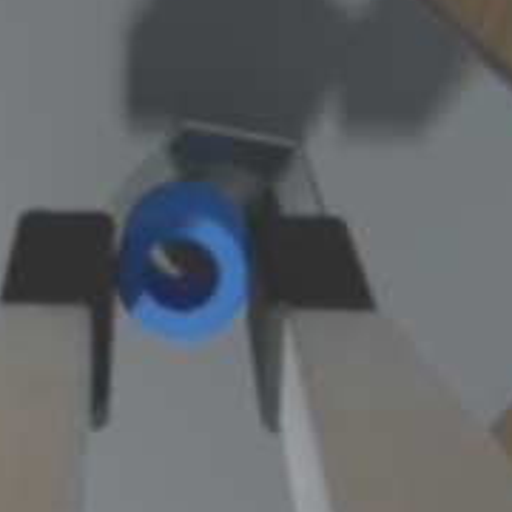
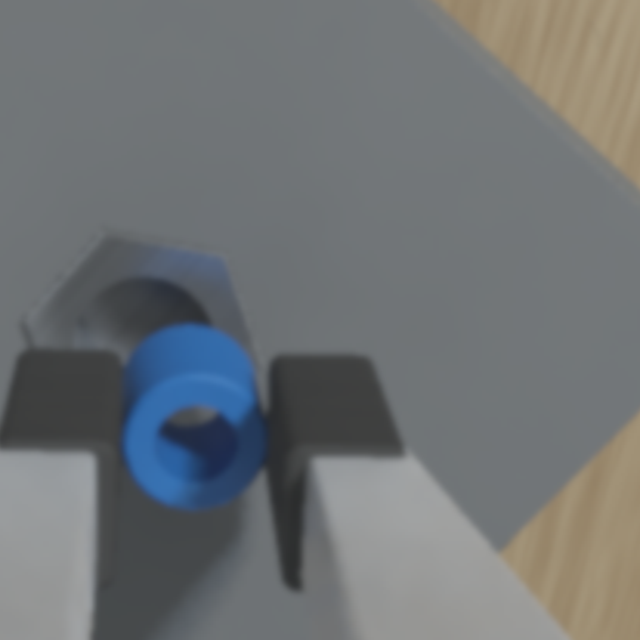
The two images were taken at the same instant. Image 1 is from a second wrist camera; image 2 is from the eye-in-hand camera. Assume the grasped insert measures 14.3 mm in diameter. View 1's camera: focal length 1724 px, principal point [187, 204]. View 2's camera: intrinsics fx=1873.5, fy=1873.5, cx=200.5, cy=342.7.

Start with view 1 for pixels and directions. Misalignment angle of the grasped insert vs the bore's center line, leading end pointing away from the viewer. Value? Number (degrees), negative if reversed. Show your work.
If it were straight, the grasped insert would be seen about 17° from end-on
It's seen about 15° from end-on
Its back end leans 17 - 15 = 2° toward the viewer, so its leading end points away from the viewer
Final answer: 2
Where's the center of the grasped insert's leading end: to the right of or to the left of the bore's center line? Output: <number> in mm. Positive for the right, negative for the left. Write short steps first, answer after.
Leading end at [184, 240], bore at [220, 225]
Gap along the axis ≈ 10.8 mm
Pushed straight in, it lands at [182, 213]
Its miss has a component of 36.6 px to the left
Scale that way ≈ 8.39 px/mm
Offset = 36.6 / 8.39 = 4.4 mm
Final answer: -4.4
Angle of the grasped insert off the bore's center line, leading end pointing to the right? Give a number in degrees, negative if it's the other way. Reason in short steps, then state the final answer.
Leading end at [184, 240]
10 mm back along its center line: [182, 264]
If it were straight, that would be at [186, 268]
The difference has a component of 3.4 px to the left
At about 9.32 px/mm, that's 3.4 / 9.32 = 0.4 mm
Its back end leans asin(0.4 / 10) = 2° that way, so its leading end points to the right
Final answer: 2
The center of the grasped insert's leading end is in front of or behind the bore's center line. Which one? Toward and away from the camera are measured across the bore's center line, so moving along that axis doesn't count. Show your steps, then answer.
View 1: leading end at [184, 240], bore at [220, 225]
View 2: leading end at [187, 389], bore at [144, 344]
Let g be the gap along the axis, d the offset away from view 1's camera, and s the offset to the right in view 1
s ≈ -4.4 mm
In view 1 it looks 1.1 mm out along the axis: 0.29 g + 0.96 d + 0.04 s = 1.1
In view 2 it looks 4.6 mm out along the axis: 0.31 g - 0.94 d + 0.12 s = 4.6
Solving: g = 10.7 mm, d = -1.9 mm
Final answer: In front
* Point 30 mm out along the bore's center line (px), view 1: [232, 309]
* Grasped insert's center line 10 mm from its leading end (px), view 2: [193, 426]
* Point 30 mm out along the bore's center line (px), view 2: [142, 441]
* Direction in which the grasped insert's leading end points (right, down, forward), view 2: [-0.06, -0.35, 0.94]
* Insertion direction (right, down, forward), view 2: [-0.02, -0.31, 0.95]
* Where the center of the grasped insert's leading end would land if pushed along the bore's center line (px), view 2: [186, 357]
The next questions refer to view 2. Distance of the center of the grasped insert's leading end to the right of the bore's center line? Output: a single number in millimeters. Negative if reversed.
4.5
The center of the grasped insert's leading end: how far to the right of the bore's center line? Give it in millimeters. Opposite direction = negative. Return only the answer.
4.5
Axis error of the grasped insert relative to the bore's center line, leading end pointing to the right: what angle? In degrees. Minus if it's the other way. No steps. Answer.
-2
